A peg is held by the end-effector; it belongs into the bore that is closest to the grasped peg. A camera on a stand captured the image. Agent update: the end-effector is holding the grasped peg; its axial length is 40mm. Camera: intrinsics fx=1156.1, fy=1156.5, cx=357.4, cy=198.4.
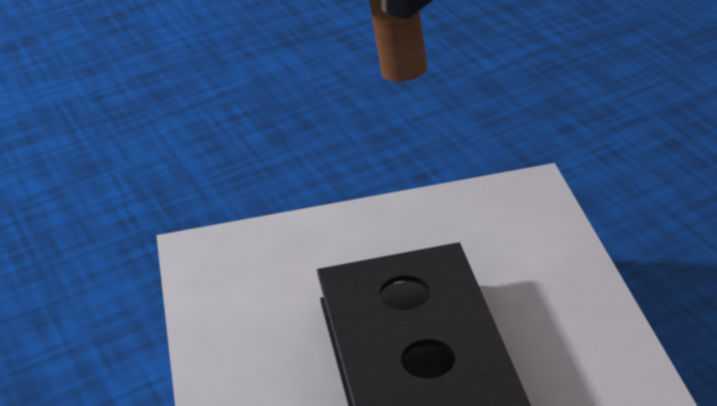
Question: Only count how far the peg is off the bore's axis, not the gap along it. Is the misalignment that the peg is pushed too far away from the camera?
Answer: Yes
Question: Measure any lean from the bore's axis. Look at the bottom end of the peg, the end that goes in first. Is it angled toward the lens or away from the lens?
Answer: toward
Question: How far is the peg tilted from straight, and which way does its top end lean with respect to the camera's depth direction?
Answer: 3 degrees, top end away from the camera
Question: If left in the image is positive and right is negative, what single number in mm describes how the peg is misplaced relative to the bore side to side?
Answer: -3.5 mm
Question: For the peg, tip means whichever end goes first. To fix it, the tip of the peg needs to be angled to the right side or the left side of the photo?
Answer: It needs to be angled to the left side.
